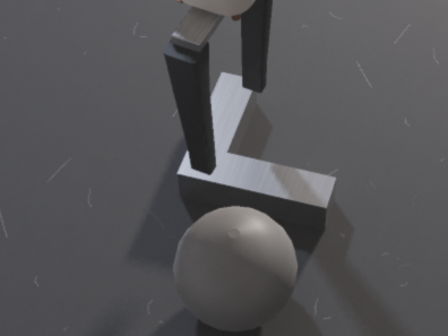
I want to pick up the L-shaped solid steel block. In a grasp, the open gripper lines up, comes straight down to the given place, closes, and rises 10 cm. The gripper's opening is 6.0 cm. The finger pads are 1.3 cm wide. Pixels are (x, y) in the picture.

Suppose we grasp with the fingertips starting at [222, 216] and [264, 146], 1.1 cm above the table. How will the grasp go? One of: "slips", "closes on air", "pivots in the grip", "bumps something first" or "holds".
holds
